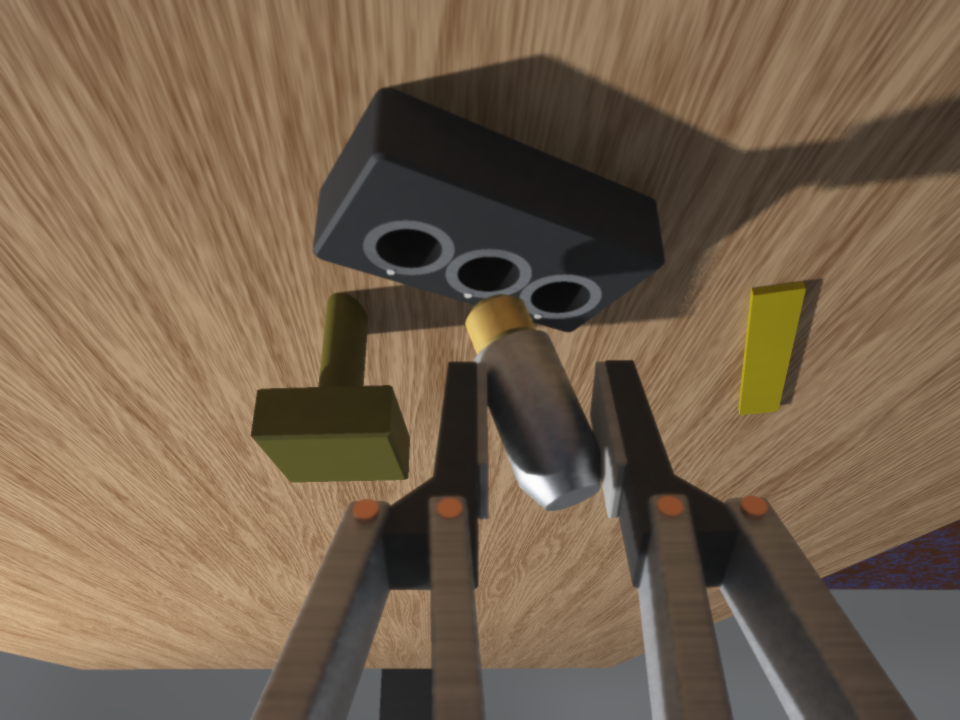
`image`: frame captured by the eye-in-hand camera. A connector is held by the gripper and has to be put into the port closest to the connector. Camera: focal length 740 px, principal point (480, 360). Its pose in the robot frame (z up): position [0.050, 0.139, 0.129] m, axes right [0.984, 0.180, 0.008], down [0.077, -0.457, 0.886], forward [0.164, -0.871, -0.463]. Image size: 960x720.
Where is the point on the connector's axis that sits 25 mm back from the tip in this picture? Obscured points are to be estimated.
(527, 391)
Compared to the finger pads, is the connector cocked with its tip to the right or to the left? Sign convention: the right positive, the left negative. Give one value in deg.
-19
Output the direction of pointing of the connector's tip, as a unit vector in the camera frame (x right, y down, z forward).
[-0.33, -0.83, 0.44]
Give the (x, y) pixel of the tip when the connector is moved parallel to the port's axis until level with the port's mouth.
(491, 271)
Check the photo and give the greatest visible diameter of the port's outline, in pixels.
63
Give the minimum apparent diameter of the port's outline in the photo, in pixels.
35
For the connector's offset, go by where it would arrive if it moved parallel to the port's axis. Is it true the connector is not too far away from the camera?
Yes
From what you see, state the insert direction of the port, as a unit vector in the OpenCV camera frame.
[-0.01, -0.89, 0.46]
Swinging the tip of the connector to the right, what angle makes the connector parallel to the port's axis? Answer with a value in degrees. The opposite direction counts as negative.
19
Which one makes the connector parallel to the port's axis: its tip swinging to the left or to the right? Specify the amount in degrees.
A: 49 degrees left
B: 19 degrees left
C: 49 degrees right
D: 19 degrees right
D
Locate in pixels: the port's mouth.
(488, 274)
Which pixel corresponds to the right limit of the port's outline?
(520, 274)
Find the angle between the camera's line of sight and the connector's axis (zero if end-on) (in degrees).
61
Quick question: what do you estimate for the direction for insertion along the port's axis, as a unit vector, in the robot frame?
[0.00, 0.00, -1.00]
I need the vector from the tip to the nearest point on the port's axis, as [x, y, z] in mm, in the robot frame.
[-0.4, -1.5, 0.0]
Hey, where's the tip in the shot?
(492, 307)
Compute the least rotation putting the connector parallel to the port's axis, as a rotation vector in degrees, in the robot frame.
[4, -19, 0]
